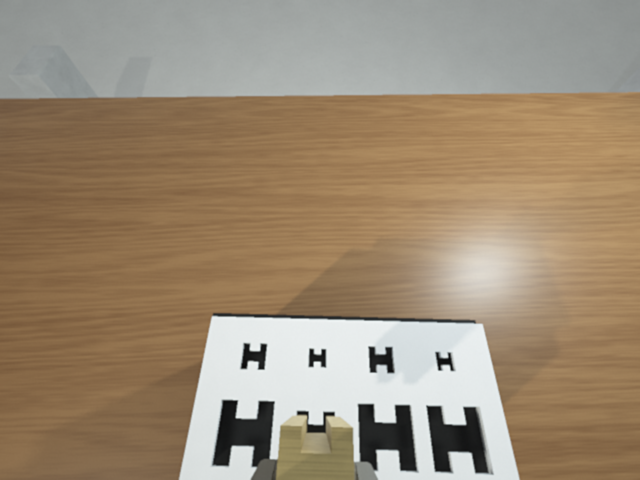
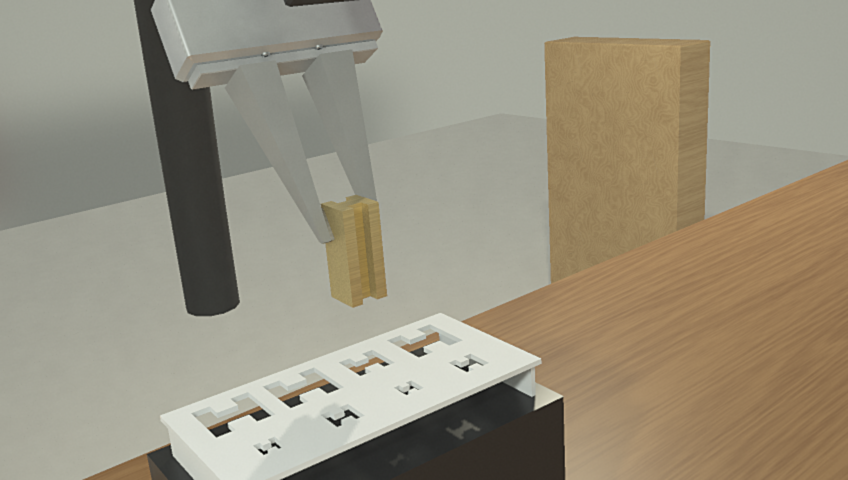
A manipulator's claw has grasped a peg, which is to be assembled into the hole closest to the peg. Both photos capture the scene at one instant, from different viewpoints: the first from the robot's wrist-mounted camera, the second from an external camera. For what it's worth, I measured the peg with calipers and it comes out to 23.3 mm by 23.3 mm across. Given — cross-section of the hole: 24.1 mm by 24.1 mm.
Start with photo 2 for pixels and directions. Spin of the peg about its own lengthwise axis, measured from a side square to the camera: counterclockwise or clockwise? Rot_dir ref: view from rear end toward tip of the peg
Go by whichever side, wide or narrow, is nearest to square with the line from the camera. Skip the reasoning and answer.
Counterclockwise
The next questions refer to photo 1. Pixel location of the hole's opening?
(315, 434)
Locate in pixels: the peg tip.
(315, 445)
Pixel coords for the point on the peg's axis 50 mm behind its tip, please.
(315, 468)
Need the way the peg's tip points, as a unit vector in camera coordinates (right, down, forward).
[-0.01, 0.48, 0.88]
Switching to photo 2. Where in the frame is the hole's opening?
(366, 362)
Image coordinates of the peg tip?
(359, 296)
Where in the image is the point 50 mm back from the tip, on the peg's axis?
(350, 213)
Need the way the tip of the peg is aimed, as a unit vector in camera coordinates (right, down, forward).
[0.08, 0.95, 0.32]
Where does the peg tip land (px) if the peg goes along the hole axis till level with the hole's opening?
(366, 362)
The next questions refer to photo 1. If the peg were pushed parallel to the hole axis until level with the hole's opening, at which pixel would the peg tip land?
(316, 434)
